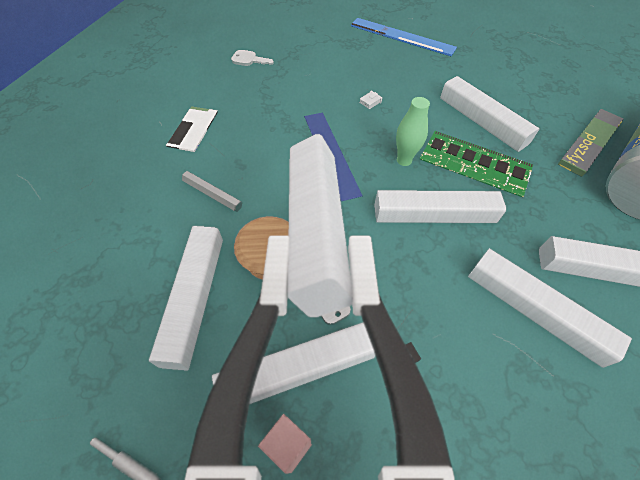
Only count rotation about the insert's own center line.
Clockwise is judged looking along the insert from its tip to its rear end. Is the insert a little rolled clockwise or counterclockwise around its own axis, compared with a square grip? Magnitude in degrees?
clockwise, 28°
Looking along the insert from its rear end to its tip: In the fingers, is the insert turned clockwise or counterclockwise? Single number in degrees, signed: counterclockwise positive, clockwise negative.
28
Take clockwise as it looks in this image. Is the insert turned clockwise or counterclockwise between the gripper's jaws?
counterclockwise
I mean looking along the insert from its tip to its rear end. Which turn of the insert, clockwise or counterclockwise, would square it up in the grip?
counterclockwise
